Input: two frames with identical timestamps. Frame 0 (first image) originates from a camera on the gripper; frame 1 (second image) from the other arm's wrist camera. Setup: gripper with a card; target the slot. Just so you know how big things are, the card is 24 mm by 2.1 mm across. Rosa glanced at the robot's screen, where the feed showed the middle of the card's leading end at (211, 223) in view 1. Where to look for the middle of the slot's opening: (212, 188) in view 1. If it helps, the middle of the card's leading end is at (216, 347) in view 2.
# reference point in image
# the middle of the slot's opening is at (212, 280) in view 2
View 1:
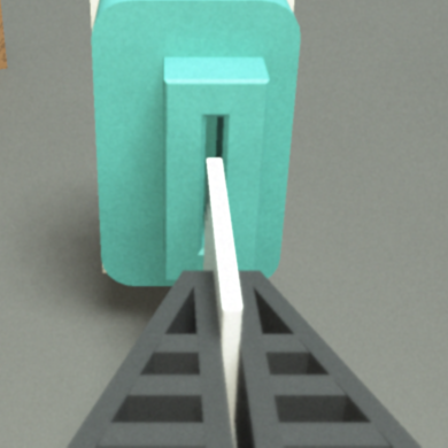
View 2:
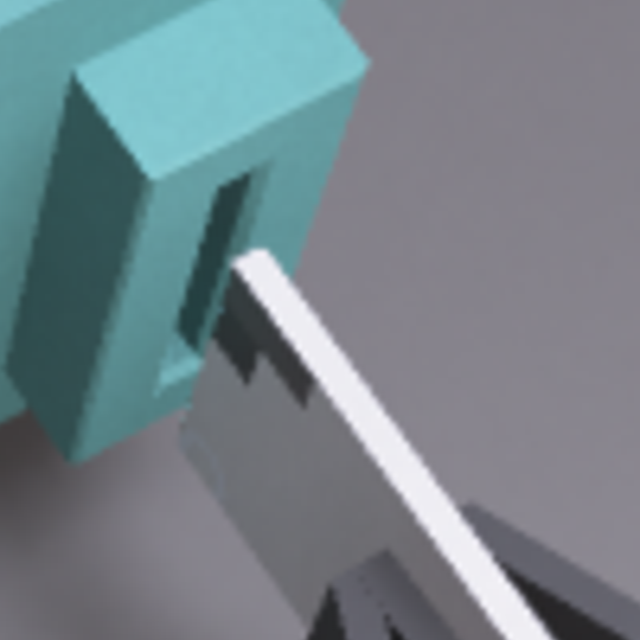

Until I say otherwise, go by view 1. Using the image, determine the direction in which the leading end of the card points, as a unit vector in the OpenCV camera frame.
[0.00, -0.46, 0.89]
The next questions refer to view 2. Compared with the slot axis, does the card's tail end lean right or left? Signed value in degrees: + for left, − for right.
0
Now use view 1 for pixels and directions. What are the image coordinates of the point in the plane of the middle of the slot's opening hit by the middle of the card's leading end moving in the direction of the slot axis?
(210, 215)
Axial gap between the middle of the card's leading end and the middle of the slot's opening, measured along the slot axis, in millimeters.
2.1 mm
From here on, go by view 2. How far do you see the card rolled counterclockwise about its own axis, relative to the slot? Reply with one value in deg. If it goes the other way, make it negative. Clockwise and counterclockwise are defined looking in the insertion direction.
0
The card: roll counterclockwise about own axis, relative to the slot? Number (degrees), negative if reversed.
0
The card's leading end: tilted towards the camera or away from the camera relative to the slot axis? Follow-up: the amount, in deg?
0°
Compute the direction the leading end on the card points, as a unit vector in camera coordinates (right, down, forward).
[-0.52, -0.79, 0.32]
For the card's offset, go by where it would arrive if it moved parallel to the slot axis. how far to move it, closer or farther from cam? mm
closer, 4.7 mm
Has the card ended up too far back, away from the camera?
Yes
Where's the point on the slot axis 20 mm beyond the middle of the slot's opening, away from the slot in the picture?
(399, 539)
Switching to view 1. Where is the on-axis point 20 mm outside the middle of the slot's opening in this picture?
(222, 273)
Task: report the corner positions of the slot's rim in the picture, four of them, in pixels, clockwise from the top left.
(206, 118), (224, 118), (218, 251), (202, 251)
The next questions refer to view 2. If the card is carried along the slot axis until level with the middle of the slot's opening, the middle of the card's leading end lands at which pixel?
(197, 321)
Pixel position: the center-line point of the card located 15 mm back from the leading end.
(353, 538)
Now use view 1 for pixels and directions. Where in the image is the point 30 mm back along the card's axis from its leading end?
(226, 373)
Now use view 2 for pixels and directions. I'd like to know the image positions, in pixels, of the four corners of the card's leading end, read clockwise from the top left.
(232, 260), (261, 245), (201, 426), (174, 441)
